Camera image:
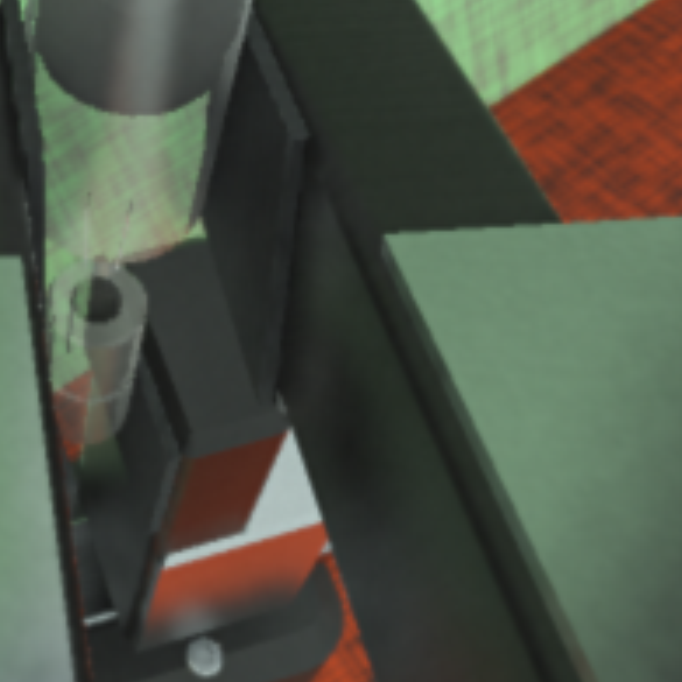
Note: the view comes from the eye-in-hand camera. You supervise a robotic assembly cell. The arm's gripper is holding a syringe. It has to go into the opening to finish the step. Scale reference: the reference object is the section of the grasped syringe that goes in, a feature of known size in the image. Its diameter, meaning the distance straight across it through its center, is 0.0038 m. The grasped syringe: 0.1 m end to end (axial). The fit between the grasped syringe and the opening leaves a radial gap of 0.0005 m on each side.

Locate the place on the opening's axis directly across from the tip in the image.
(101, 261)
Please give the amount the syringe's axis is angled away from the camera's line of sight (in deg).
29
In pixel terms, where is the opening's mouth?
(96, 300)
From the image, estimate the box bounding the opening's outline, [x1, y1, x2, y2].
[70, 277, 122, 323]
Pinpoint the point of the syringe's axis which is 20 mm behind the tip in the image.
(119, 131)
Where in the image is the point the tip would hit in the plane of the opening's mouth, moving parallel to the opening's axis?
(96, 300)
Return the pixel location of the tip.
(101, 261)
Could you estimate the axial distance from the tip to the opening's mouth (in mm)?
7.3
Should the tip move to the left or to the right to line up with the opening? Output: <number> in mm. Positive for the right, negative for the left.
0.0
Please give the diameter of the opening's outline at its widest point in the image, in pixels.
52
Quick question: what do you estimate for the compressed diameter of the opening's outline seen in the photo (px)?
47
